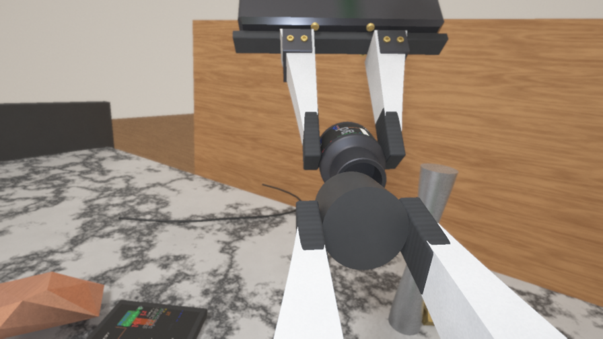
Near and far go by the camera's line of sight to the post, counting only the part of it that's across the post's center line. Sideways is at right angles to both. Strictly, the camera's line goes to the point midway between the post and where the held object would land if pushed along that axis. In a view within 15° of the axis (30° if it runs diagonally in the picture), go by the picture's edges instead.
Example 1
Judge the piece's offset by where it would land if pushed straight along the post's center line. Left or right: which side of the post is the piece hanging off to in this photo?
left
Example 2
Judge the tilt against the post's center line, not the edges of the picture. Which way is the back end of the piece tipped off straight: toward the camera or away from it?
The back end is tipped toward the camera.
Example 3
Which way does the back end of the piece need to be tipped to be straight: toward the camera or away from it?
The back end needs to be tipped away from the camera.
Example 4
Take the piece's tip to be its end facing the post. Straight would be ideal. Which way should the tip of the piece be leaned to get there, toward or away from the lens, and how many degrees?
Toward the lens, 12°
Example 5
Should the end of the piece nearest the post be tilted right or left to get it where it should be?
right
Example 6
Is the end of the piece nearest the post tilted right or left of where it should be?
left
